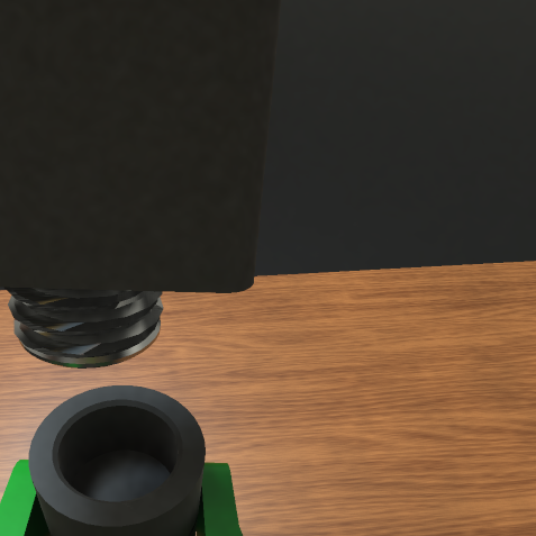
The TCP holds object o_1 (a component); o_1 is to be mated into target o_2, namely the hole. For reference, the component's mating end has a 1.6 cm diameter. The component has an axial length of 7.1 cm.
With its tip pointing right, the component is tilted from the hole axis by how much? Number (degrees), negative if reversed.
-1.2
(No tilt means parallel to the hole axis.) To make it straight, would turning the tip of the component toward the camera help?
No
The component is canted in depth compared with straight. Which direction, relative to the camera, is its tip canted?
Toward the camera
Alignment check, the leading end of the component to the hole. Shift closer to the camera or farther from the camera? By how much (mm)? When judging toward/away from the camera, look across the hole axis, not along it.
0.6 mm farther
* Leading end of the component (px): (90, 328)
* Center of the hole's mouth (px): (118, 446)
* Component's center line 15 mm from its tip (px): (76, 183)
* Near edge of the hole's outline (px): (124, 498)
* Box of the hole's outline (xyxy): [57, 402, 177, 498]
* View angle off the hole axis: 38.2°
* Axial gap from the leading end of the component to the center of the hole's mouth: 21.9 mm
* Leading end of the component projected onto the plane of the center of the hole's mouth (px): (106, 451)
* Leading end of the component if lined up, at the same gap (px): (106, 324)
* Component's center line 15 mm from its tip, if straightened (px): (73, 189)
